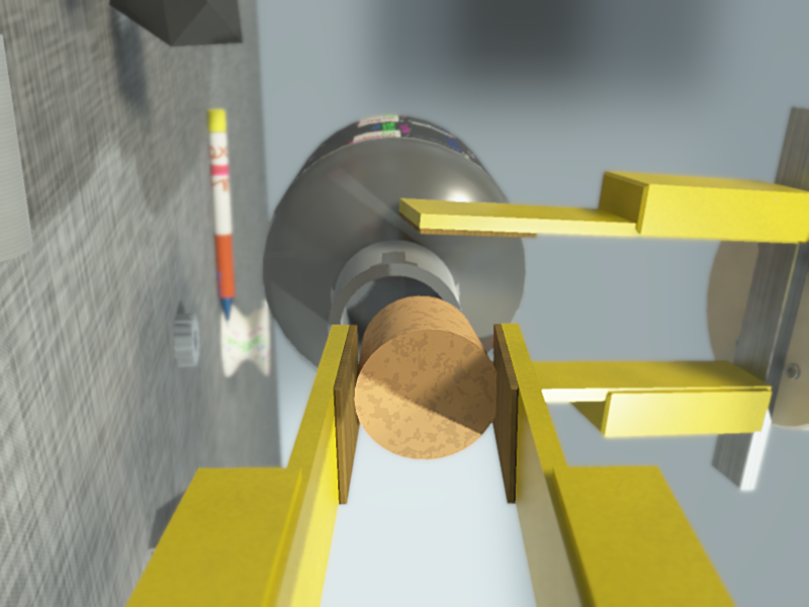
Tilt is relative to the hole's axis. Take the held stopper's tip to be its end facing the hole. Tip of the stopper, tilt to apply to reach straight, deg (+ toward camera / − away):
-3°
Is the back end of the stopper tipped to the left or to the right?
right
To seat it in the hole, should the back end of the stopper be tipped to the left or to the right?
left
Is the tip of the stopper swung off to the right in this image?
No.
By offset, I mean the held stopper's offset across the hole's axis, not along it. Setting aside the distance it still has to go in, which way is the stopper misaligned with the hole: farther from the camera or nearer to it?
Nearer
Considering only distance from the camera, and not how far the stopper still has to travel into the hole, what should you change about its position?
Move it farther from the camera
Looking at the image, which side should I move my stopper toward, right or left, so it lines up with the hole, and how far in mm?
Left, 5 mm
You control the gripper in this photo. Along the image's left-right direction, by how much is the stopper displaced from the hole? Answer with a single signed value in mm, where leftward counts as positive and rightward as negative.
-5 mm
